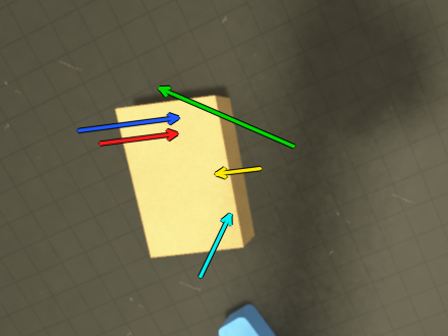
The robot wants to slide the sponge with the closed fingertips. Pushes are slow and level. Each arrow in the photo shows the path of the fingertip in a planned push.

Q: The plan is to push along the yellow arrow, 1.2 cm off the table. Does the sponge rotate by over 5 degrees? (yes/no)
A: no
